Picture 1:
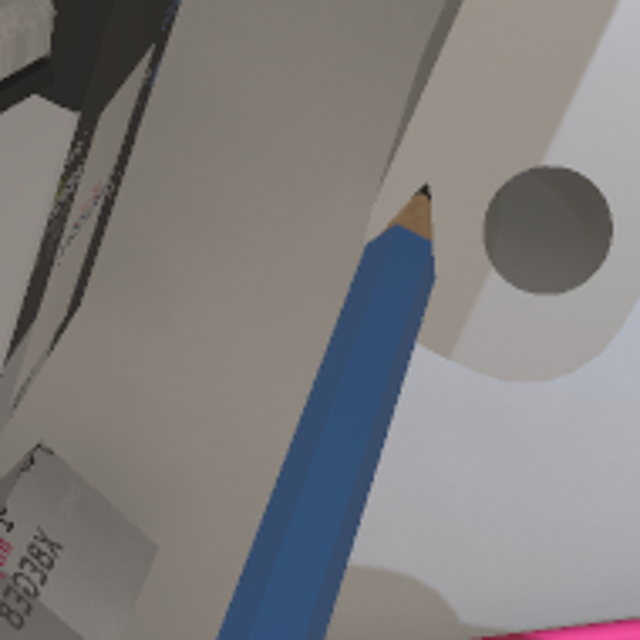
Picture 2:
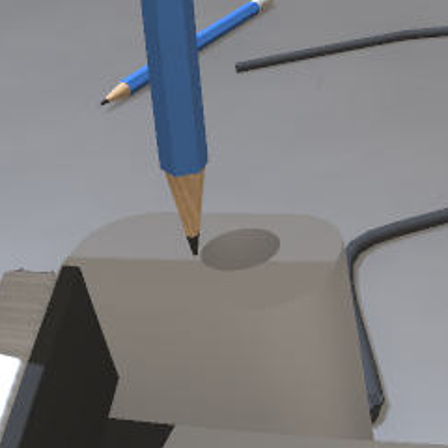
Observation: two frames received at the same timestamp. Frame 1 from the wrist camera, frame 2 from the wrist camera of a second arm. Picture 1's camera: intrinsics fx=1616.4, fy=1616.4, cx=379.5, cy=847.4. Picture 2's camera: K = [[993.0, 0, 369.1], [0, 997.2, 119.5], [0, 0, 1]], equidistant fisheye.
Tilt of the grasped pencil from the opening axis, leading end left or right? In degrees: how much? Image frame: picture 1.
Right, 3°
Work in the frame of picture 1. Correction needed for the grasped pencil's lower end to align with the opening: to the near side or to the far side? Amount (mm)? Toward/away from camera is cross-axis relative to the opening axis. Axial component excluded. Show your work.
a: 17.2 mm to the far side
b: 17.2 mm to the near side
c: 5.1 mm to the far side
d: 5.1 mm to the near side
Picture 1: leading end at (426, 187), opening at (547, 232)
Picture 2: leading end at (195, 254), opening at (240, 248)
Let g be the gap along the axis, d the offset away from picture 1's camera, and s the offset to the right in picture 1
s ≈ -13.0 mm
In picture 1 it looks -3.3 mm out along the axis: 0.35 g + 0.93 d + 0.09 s = -3.3
In picture 2 it looks 0.5 mm out along the axis: 0.87 g - 0.07 d + 0.48 s = 0.5
Solving: g = 7.3 mm, d = -5.1 mm
Answer: c
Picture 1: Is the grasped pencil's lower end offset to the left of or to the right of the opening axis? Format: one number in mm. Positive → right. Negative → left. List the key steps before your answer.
Leading end at (426, 187), opening at (547, 232)
Gap along the axis ≈ 7.4 mm
Pushed straight in, it lands at (433, 161)
Its miss has a component of 125.1 px left
Scale that way ≈ 9.59 px/mm
Offset = 125.1 / 9.59 = 13.0 mm
Answer: -13.0
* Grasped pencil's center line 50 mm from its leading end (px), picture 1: (329, 468)
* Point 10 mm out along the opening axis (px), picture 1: (543, 269)
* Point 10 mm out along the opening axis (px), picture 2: (229, 196)
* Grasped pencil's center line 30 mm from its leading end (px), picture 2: (174, 71)
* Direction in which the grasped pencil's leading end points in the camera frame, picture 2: [0.02, 0.90, 0.43]
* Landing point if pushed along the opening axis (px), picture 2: (204, 294)
